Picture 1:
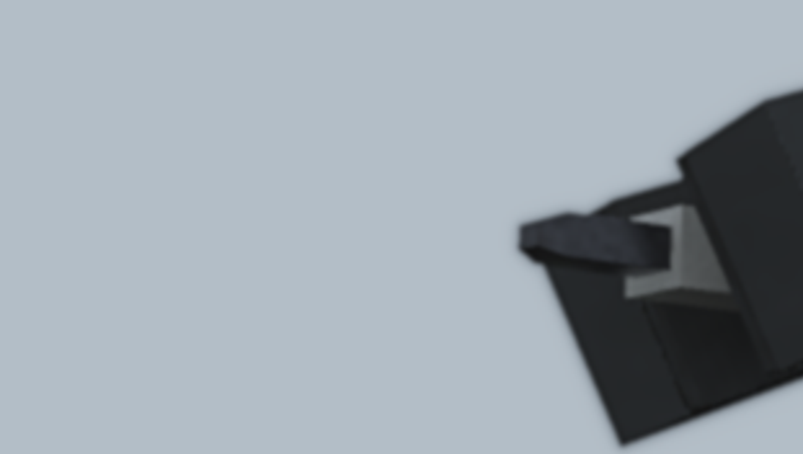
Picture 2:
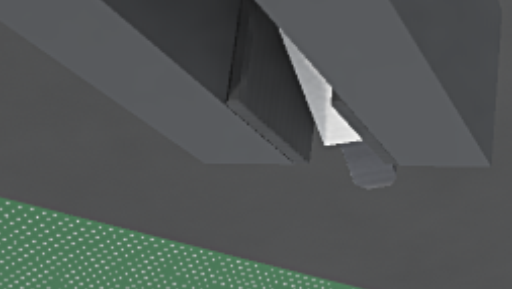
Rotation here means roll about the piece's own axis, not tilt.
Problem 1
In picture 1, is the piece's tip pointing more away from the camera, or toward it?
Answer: toward

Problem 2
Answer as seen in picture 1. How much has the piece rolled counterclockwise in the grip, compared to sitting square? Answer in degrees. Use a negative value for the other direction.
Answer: -12
